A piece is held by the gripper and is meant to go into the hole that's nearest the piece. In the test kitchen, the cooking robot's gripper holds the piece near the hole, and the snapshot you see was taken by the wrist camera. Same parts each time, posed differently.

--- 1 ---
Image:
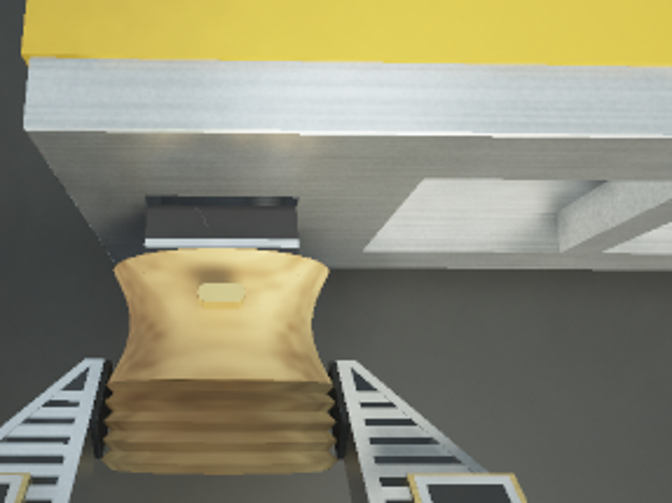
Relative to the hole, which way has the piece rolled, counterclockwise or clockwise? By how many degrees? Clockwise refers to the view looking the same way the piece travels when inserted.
0°
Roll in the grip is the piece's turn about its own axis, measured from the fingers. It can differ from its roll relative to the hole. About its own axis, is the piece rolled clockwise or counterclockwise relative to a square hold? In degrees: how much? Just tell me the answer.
0°
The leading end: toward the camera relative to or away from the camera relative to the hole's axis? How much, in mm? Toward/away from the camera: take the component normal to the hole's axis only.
0.0 mm

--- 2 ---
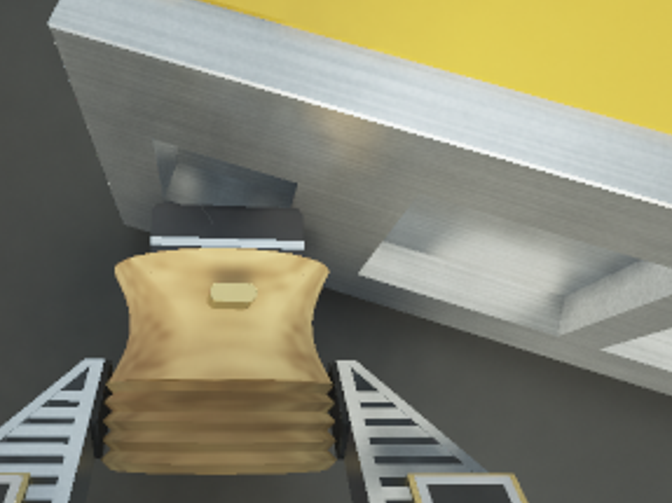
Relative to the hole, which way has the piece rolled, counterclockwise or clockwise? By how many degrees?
clockwise, 5°
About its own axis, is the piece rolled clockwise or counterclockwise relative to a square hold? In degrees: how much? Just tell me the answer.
clockwise, 5°
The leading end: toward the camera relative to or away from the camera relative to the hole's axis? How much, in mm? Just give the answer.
away, 0.4 mm
